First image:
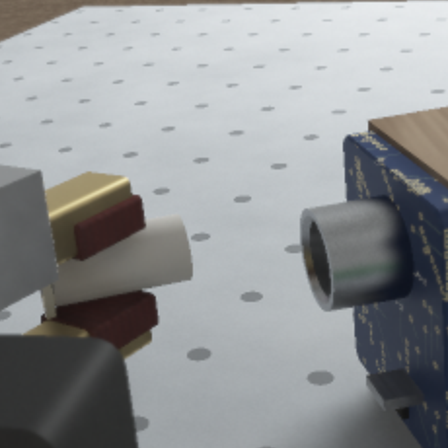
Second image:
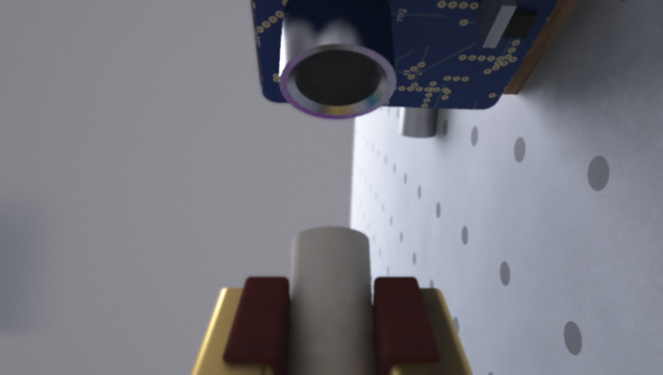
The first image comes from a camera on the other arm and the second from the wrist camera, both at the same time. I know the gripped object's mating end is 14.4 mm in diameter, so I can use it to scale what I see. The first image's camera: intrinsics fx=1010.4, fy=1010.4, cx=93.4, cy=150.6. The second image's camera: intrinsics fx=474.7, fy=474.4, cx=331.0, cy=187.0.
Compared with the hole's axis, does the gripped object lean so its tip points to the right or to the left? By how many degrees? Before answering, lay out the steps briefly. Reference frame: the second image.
Tip at (330, 242)
20 mm back along its center line: (331, 353)
If it were straight, that would be at (331, 354)
The difference has a component of 0.4 px to the right
At about 5.98 px/mm, that's 0.4 / 5.98 = 0.1 mm
Its back end leans asin(0.1 / 20) = 0° that way
Final answer: 0°
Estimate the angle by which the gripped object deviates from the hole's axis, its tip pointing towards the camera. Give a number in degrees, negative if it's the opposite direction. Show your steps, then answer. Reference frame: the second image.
Tip at (330, 242)
20 mm back along its center line: (331, 353)
If it were straight, that would be at (331, 354)
The difference has a component of 0.7 px nearer to the camera
At about 0.84 px/mm, that's 0.7 / 0.84 = 0.8 mm
Its back end leans asin(0.8 / 20) = 2° that way, so its tip points further from the camera
Final answer: -2
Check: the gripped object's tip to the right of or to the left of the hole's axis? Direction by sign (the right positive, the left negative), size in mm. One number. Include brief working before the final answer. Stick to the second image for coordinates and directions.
Tip at (330, 242), hole at (337, 85)
Gap along the axis ≈ 23.8 mm
Pushed straight in, it lands at (330, 135)
Its miss has a component of 7.2 px to the left
Scale that way ≈ 5.14 px/mm
Offset = 7.2 / 5.14 = 1.4 mm
Final answer: -1.4
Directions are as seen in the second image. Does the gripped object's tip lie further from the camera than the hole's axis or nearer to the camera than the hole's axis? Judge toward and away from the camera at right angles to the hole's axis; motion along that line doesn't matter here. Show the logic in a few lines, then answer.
The second image: tip at (330, 242), hole at (337, 85)
The first image: tip at (183, 246), hole at (315, 259)
Let g be the gap along the axis, d the offset away from the second image's camera, and s the offset to the right in the second image
s ≈ -1.4 mm
In the second image it looks 28.7 mm out along the axis: 0.78 g + 0.63 d + 0.01 s = 28.7
In the first image it looks 26.6 mm out along the axis: 0.97 g + 0.23 d + 0.1 s = 26.6
Solving: g = 23.7 mm, d = 16.2 mm
Final answer: Further
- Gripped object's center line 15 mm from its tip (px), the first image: (115, 260)
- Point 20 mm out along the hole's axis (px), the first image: (218, 277)
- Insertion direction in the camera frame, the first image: [0.98, -0.17, 0.06]
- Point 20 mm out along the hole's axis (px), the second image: (338, 184)
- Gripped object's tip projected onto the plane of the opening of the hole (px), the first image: (291, 227)
